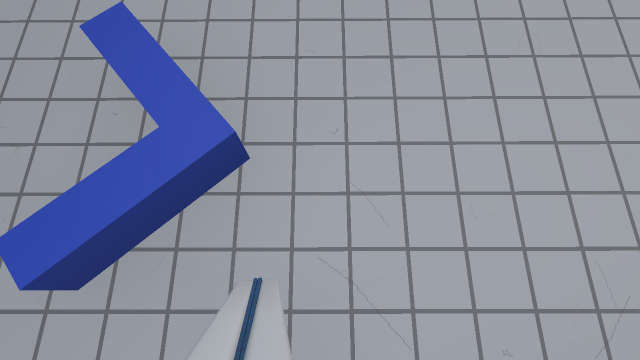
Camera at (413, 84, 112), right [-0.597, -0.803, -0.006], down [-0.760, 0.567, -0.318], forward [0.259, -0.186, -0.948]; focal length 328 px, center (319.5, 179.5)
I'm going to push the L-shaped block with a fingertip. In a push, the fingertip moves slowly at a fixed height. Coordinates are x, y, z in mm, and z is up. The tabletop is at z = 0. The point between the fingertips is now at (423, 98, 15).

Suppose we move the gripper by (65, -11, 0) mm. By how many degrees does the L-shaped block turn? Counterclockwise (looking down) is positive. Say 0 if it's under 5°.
27

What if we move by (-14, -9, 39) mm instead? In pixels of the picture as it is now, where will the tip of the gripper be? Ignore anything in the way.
(310, 326)

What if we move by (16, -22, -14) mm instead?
(293, 210)

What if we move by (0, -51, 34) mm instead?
(433, 138)
